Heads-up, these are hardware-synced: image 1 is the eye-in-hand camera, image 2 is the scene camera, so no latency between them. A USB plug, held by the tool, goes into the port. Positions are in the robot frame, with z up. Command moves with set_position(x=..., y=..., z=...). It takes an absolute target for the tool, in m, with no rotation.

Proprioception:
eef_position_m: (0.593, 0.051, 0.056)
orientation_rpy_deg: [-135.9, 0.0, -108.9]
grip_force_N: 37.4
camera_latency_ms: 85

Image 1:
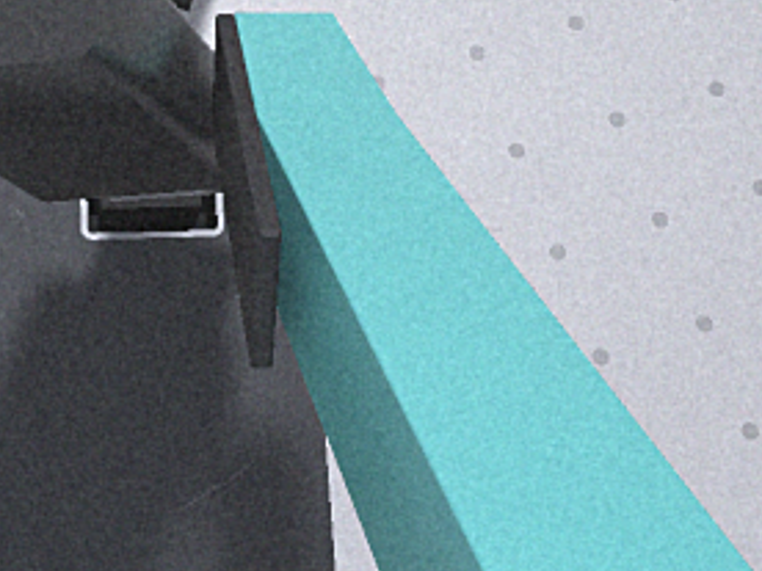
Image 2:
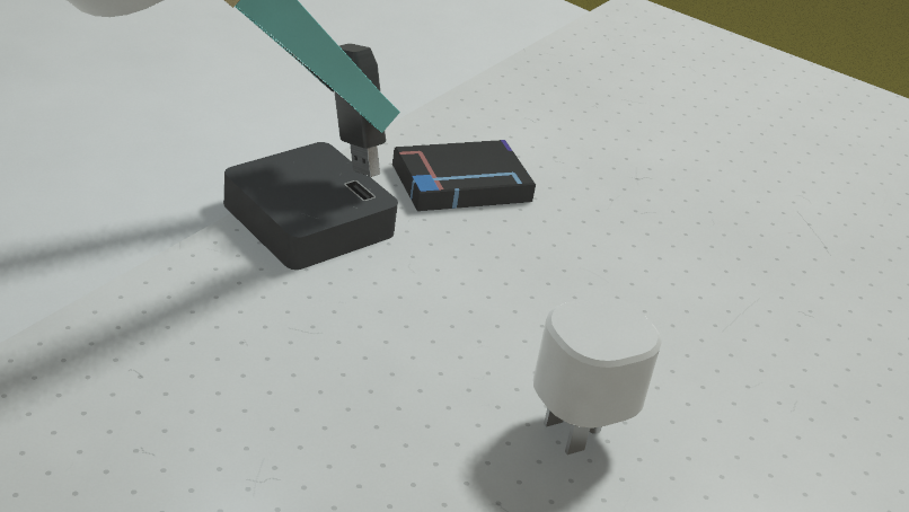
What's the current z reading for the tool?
0.056 m
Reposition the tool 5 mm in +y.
set_position(x=0.593, y=0.056, z=0.056)
